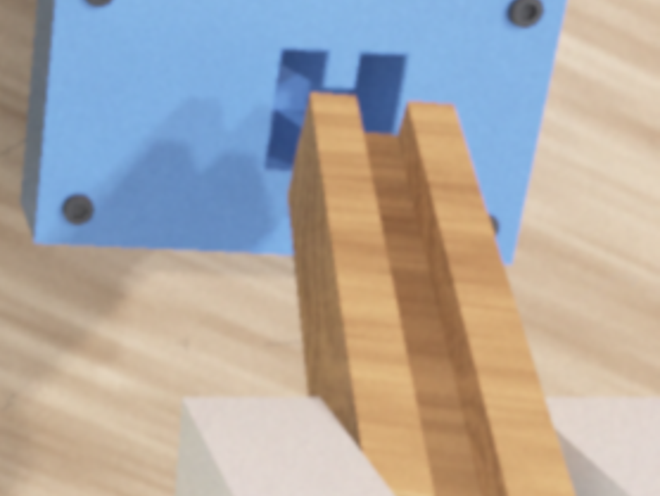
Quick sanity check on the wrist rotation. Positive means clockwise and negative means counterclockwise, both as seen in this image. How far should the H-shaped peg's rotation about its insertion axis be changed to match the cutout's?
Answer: 2.8°
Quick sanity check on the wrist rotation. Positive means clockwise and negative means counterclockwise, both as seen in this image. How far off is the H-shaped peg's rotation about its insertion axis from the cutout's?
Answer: -2.8°
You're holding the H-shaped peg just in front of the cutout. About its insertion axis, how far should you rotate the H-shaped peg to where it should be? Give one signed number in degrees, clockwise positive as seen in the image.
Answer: +2.8°
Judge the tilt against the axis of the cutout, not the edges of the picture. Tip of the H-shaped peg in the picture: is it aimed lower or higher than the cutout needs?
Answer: higher
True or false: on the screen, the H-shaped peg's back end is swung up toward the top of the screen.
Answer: False
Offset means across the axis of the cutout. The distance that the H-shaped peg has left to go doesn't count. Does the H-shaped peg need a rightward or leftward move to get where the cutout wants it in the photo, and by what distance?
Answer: Rightward, 3.5 mm
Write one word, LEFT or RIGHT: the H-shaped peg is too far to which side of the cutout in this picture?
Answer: LEFT
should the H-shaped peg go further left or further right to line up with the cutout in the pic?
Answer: further right
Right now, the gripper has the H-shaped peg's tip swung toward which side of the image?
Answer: Right
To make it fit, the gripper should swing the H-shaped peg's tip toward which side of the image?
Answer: Left
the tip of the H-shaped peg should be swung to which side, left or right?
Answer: left
